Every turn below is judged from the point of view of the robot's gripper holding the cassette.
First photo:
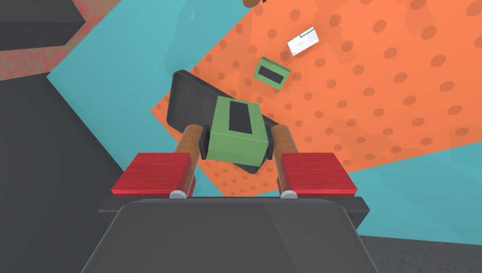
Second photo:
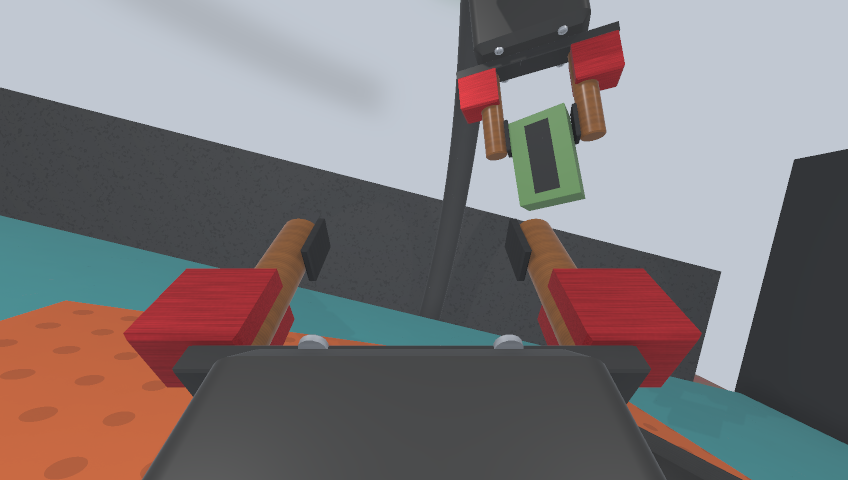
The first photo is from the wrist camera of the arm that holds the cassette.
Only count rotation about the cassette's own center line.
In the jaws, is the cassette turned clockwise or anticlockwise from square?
Clockwise
